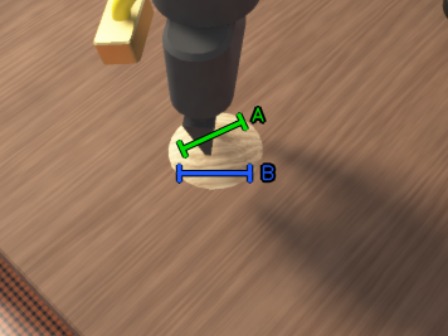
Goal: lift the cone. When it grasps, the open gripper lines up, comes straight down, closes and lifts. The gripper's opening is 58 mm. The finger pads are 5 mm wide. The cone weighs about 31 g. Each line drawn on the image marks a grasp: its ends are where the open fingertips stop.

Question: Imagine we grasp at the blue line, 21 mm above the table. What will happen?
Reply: The fingers miss it, and close on air.
